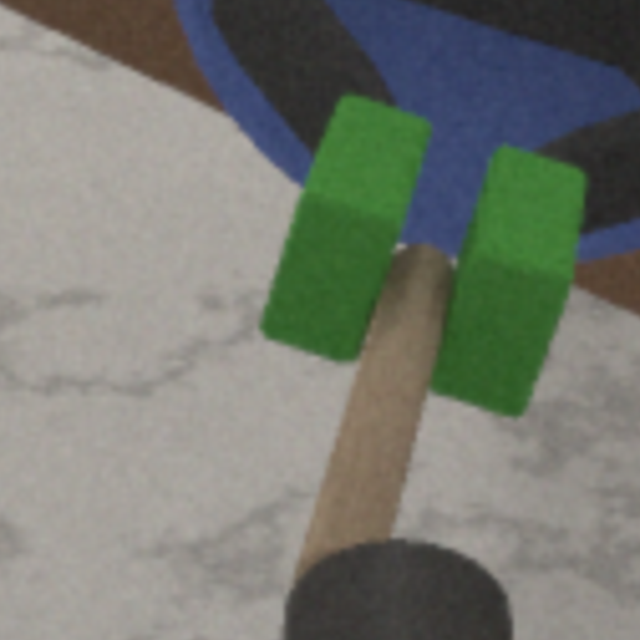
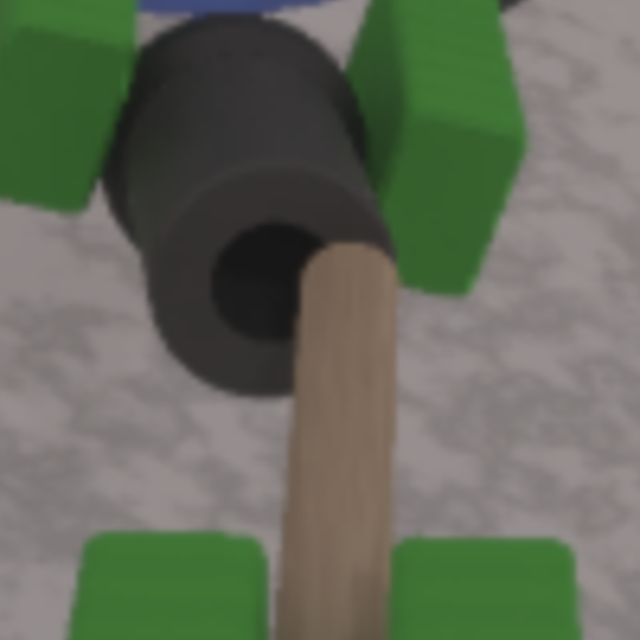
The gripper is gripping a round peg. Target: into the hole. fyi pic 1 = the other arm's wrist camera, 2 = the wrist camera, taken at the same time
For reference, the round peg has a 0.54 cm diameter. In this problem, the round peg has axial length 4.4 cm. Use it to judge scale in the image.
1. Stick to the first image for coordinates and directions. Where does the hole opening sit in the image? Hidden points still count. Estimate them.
(398, 614)

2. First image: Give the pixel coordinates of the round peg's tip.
(333, 591)

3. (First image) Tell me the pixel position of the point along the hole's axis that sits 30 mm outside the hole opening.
(407, 301)

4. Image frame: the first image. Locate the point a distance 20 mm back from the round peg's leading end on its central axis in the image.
(379, 426)

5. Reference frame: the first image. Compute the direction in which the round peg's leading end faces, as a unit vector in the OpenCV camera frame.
[-0.11, 0.39, -0.91]

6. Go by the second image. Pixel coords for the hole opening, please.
(274, 282)

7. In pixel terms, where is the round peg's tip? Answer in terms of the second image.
(350, 280)

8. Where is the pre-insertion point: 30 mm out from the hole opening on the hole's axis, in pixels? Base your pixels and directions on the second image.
(348, 520)

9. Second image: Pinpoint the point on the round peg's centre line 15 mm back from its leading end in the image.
(342, 436)

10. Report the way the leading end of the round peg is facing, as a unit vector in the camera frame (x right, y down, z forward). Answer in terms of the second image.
[0.03, -0.36, 0.93]

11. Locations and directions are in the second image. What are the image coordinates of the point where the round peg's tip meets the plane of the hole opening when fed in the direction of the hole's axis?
(348, 275)

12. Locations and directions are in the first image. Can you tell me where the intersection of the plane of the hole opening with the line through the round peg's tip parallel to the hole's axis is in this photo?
(333, 599)

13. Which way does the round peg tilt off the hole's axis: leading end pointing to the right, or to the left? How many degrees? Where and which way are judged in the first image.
7° left

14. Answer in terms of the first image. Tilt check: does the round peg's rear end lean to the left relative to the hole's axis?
No

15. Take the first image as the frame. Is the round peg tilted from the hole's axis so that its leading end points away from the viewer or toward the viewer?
Toward

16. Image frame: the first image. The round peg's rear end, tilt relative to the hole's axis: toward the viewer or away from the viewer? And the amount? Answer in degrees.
12° away

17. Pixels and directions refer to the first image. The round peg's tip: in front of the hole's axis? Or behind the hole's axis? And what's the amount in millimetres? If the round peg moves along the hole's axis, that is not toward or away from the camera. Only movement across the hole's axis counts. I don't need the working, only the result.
1 mm in front
